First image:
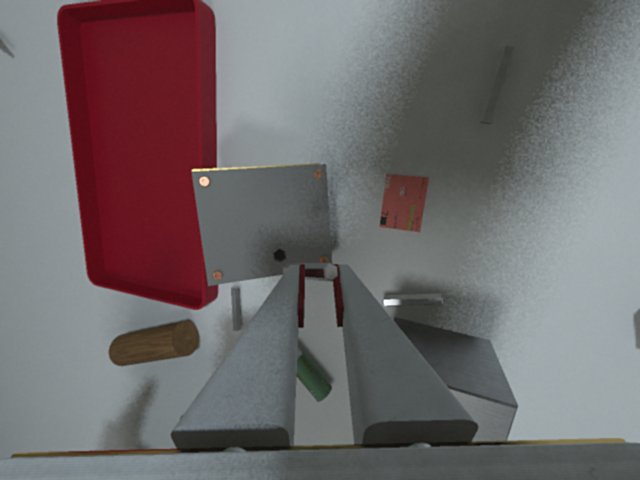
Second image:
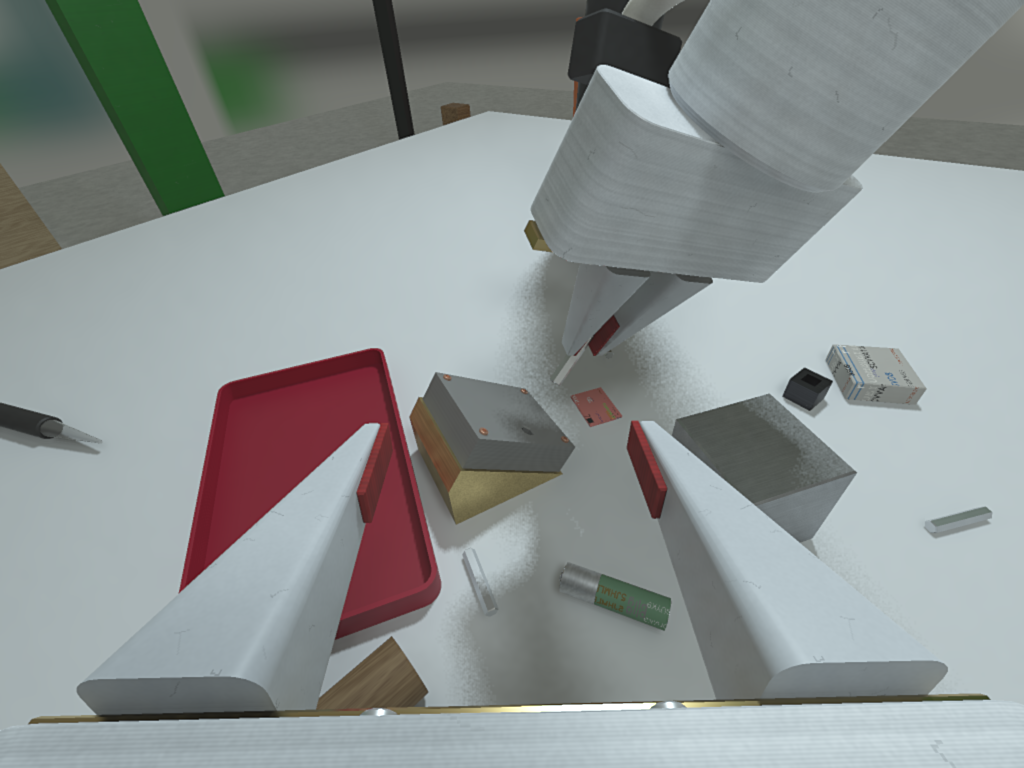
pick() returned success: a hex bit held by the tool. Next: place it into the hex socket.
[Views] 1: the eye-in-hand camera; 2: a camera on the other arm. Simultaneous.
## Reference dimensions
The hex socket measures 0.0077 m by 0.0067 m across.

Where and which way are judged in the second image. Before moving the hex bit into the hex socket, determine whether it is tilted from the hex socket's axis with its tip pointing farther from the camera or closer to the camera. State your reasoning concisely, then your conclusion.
Tip at (554, 382)
10 mm back along its center line: (564, 367)
If it were straight, that would be at (563, 367)
The difference has a component of 1.8 px farther from the camera
At about 0.52 px/mm, that's 1.8 / 0.52 = 3.5 mm
Its back end leans asin(3.5 / 10) = 20° that way, so its tip points closer to the camera
So: Closer

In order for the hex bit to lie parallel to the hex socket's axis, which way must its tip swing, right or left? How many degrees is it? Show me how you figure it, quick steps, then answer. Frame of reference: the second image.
Tip at (554, 382)
10 mm back along its center line: (564, 367)
If it were straight, that would be at (563, 367)
The difference has a component of 1.2 px right
At about 1.86 px/mm, that's 1.2 / 1.86 = 0.6 mm
Its back end leans asin(0.6 / 10) = 3° that way, so its tip points left
So: Right, 3 deg

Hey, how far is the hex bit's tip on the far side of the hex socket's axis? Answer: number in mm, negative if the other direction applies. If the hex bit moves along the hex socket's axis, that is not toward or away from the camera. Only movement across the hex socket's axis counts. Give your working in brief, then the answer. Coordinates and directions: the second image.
The second image: tip at (554, 382), hex socket at (527, 430)
The first image: tip at (288, 270), hex socket at (280, 255)
Let g be the gap along the axis, d the offset away from the second image's camera, and s the offset to the right in the second image
s ≈ -0.8 mm
In the second image it looks 29.5 mm out along the axis: 0.91 g + 0.42 d = 29.5
In the first image it looks -1.1 mm across the axis (right is positive): 0.98 d + 0.22 s = -1.1
Solving: g = 32.9 mm, d = -0.9 mm
So: -0.9
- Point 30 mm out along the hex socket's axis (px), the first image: (290, 268)
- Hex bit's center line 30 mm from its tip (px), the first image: (324, 272)
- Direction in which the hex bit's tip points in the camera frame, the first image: [-0.54, 0.07, 0.84]
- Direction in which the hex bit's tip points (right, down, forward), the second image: [-0.57, 0.82, 0.01]
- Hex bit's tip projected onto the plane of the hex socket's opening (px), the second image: (526, 430)
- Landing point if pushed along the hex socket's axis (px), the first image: (278, 255)
